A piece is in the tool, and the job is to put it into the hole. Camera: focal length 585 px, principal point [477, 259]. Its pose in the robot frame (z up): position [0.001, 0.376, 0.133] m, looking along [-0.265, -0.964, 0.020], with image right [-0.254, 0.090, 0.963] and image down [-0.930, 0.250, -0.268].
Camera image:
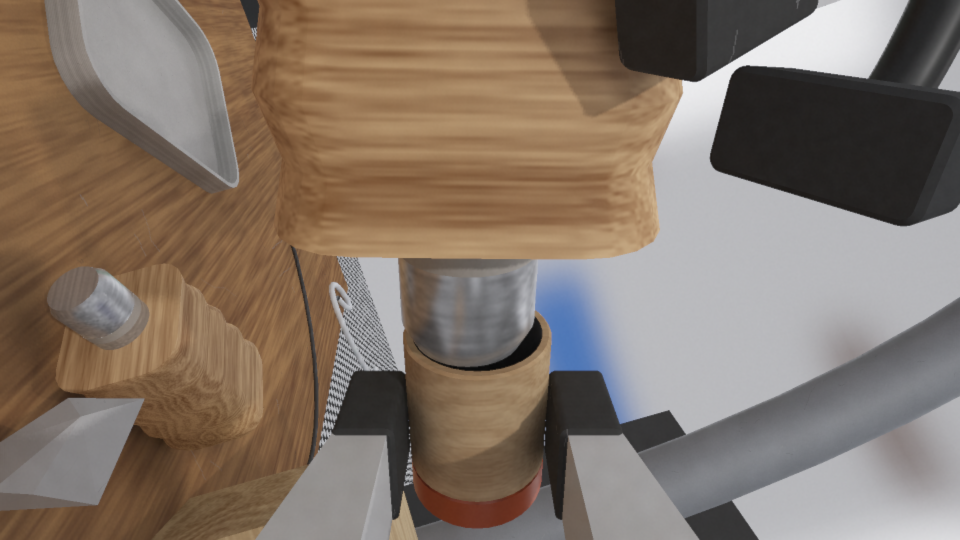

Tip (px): [467, 333]
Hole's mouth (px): [477, 329]
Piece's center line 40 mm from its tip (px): [469, 39]
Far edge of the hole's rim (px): [476, 295]
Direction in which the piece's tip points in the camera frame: [-0.01, 0.89, 0.46]
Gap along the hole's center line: 0 mm
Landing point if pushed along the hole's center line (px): [467, 335]
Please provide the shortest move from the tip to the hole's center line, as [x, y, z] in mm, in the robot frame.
[-0.1, -1.1, 1.5]
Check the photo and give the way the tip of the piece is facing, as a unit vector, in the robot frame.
[-0.94, -0.22, -0.24]
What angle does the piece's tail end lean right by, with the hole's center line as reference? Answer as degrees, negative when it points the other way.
1
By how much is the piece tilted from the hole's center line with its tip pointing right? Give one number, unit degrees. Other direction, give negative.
-1
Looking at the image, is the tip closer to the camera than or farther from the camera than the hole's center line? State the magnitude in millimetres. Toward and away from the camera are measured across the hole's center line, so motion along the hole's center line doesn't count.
Closer, 1 mm
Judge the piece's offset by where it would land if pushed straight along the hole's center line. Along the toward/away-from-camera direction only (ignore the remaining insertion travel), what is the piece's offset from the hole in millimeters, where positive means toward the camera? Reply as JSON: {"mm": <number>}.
{"mm": 1}
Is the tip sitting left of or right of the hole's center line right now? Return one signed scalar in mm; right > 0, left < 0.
-1
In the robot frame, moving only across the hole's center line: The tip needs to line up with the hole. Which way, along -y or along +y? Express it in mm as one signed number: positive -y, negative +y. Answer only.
1
